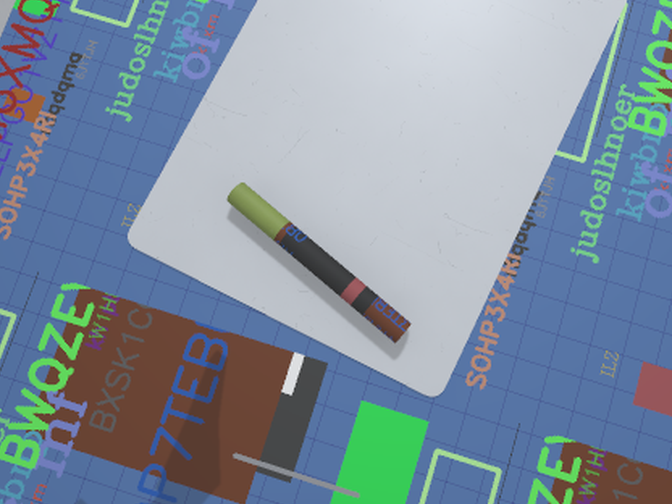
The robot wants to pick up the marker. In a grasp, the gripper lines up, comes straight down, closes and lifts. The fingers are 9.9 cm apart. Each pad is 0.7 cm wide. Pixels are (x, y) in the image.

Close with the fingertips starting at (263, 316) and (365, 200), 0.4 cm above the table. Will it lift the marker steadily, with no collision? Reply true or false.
true
